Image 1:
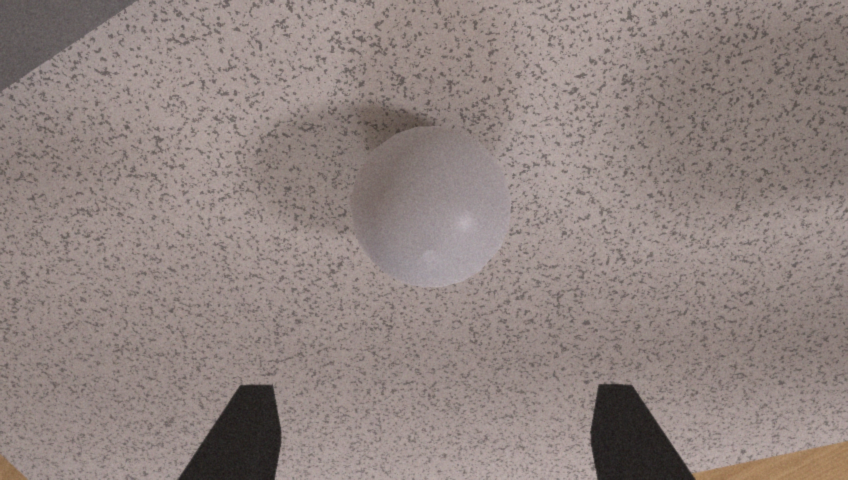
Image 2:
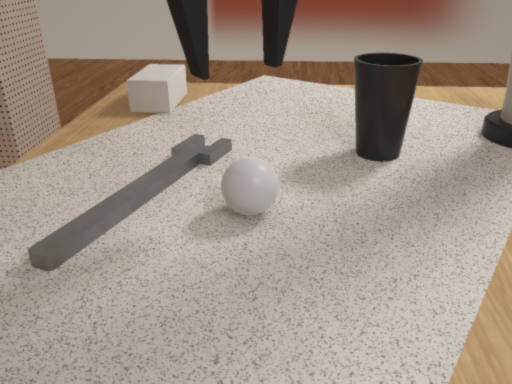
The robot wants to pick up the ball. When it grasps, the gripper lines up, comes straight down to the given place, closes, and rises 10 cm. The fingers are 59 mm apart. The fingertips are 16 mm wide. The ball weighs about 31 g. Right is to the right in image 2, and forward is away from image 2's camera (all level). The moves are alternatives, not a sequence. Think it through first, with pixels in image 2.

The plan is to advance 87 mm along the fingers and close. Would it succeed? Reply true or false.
Open fingertips: (209, 187) and (269, 169)
Their height above the table: 24 mm
Way in: clear.
The fingers overlap it by 21 mm from their tips.
Width at the pads: 43 mm
Once gripped, the pads press on it about 20° from head-on.
Weight: about 31 g
Center of mass: (249, 186), 14 mm horizontally from the middle of where it's gripped
The pads can hold that.
Answer: true

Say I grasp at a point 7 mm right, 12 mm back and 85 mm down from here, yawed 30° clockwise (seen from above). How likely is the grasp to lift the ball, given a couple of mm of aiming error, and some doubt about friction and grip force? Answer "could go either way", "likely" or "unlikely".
Open fingertips: (212, 183) and (286, 180)
Their height above the table: 27 mm
Way in: clear.
The fingers overlap it by 20 mm from their tips.
Width at the pads: 44 mm
Once gripped, the pads press on it about 10° from head-on.
Weight: about 31 g
Center of mass: (249, 186), 1 mm horizontally from the middle of where it's gripped
The pads can hold that.
Answer: likely
